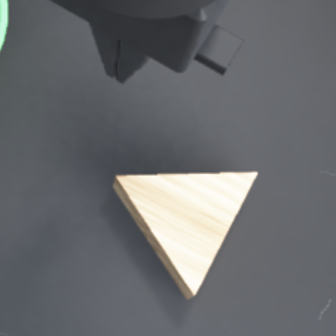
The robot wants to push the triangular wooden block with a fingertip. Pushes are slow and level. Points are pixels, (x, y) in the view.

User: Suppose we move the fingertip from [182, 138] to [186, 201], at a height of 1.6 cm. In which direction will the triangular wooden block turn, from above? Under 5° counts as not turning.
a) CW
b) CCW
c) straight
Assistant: c
